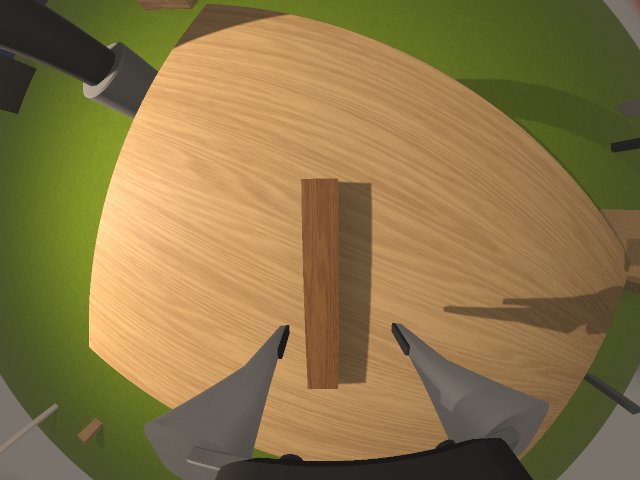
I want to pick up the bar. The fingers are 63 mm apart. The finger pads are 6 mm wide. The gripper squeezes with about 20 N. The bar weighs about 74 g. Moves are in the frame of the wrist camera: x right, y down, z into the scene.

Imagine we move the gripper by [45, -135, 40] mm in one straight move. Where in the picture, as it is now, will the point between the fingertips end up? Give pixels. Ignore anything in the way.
[392, 139]

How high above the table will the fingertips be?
34 mm

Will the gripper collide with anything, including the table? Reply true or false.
false

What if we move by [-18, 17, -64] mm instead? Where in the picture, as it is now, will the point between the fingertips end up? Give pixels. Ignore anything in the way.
[308, 419]

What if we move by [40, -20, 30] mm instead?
[392, 287]

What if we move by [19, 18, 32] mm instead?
[362, 335]

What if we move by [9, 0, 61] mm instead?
[345, 304]

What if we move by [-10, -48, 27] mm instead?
[324, 249]

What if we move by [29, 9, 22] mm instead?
[378, 328]

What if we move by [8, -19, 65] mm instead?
[344, 281]

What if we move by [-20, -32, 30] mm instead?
[309, 271]
